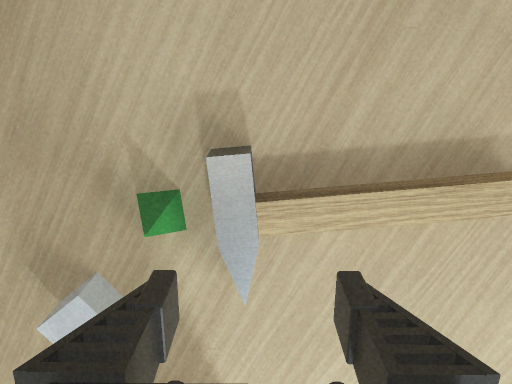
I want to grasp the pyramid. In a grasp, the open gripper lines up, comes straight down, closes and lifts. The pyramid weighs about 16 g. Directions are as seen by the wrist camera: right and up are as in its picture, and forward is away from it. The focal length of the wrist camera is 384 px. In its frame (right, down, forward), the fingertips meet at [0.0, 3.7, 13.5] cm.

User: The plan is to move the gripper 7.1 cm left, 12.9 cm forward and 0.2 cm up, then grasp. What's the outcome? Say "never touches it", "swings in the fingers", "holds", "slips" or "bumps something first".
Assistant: holds

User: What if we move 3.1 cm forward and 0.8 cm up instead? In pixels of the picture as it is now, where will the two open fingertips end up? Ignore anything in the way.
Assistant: [192, 259] and [320, 259]

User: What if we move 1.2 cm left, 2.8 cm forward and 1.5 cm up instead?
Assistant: [162, 242] and [292, 243]
